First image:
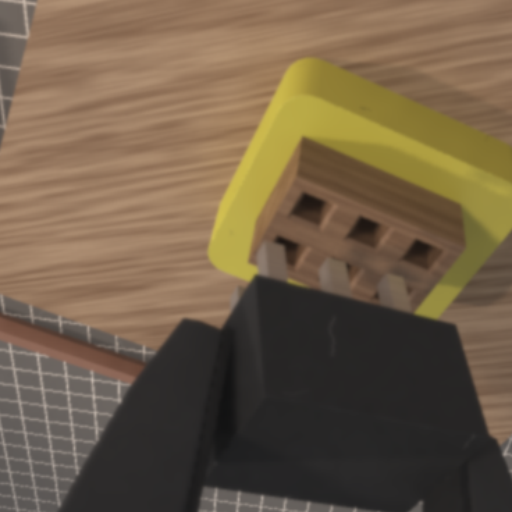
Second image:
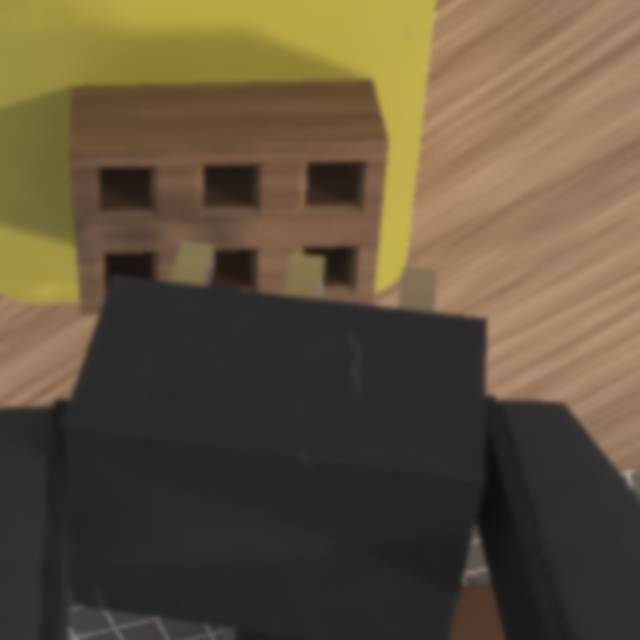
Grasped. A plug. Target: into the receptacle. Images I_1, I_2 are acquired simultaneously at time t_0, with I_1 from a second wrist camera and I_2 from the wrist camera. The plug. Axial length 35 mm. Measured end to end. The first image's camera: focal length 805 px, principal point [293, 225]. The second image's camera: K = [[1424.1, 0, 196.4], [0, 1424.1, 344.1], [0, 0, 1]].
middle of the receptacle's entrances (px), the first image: [354, 255]
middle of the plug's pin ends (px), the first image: [316, 287]
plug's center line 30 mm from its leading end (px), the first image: [338, 432]
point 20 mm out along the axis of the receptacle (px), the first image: [350, 329]
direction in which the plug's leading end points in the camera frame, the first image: [-0.09, -0.69, 0.72]
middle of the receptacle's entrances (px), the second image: [228, 232]
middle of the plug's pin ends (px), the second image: [303, 311]
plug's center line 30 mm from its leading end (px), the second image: [269, 506]
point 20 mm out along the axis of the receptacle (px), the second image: [238, 341]
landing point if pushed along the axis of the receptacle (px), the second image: [292, 237]
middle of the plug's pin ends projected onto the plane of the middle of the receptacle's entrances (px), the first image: [321, 238]

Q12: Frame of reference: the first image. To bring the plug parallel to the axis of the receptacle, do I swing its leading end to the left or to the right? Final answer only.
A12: right

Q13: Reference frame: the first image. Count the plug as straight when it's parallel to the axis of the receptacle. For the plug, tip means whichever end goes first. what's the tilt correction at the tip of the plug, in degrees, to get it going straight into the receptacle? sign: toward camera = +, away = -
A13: -5°

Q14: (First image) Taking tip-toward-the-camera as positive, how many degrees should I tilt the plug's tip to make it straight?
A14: -5 degrees

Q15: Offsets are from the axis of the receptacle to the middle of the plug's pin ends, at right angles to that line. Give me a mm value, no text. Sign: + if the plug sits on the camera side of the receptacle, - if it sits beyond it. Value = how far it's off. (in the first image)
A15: 4

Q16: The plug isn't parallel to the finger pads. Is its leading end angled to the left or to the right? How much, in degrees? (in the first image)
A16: left, 11 deg
